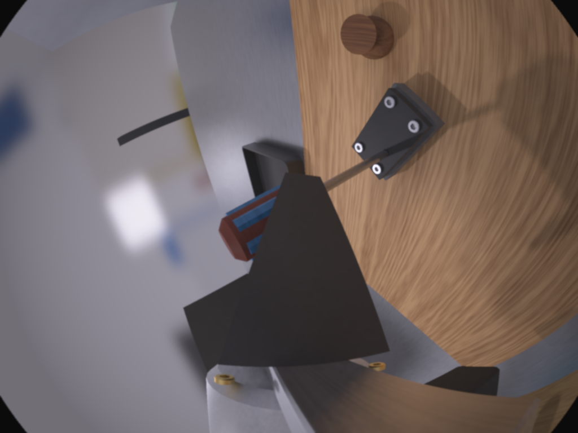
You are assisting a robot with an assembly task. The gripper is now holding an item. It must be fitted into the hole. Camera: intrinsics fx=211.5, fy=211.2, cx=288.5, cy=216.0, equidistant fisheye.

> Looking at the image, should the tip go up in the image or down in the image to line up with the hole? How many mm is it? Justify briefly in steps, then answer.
Tip at x=385, y=153, hole at x=385, y=153
Gap along the axis ≈ 0.2 mm
Pushed straight in, it lands at x=385, y=153
Its miss has a component of 0.2 px down in the image
Scale that way ≈ 1.76 px/mm
Offset = 0.2 / 1.76 = 0.1 mm
=> 0.1 mm up
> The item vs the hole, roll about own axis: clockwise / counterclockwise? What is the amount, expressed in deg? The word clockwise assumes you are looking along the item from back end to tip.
Unclear from this view: somewhere between 10 deg clockwise and 30 deg counterclockwise. I'd look again from closer, or from another side.
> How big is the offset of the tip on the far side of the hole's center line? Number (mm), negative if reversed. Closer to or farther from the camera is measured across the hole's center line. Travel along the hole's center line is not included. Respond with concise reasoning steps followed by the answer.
Tip at x=385, y=153, hole at x=385, y=153
Gap along the axis ≈ 0.2 mm
Pushed straight in, it lands at x=385, y=153
Its miss has a component of 0.2 px closer to the camera
Scale that way ≈ 1.35 px/mm
Offset = 0.2 / 1.35 = 0.1 mm
=> -0.1
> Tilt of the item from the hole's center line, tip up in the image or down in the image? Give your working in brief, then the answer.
Tip at x=385, y=153
50 mm back along its center line: x=324, y=187
If it were straight, that would be at x=321, y=182
The difference has a component of 6.0 px down in the image
At about 2.35 px/mm, that's 6.0 / 2.35 = 2.6 mm
Its back end leans asin(2.6 / 50) = 3° that way, so its tip points up in the image
=> up
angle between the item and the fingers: 54 deg
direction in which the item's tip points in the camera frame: [0.79, -0.47, 0.38]
